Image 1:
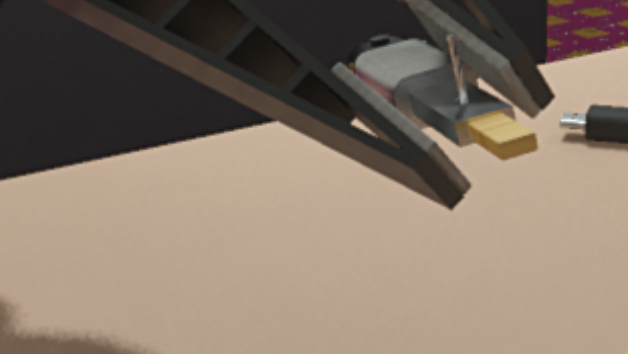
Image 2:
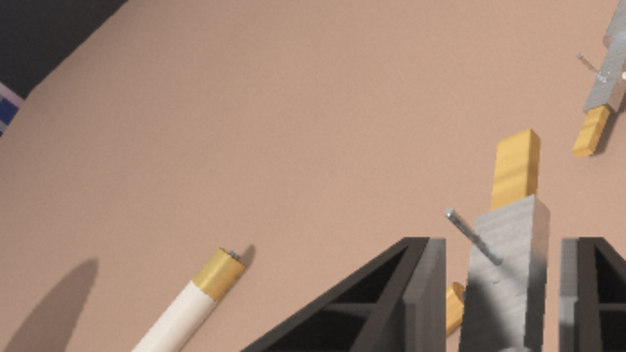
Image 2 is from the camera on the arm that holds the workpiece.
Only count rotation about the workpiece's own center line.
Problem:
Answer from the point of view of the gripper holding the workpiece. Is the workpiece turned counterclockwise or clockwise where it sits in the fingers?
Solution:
Counterclockwise
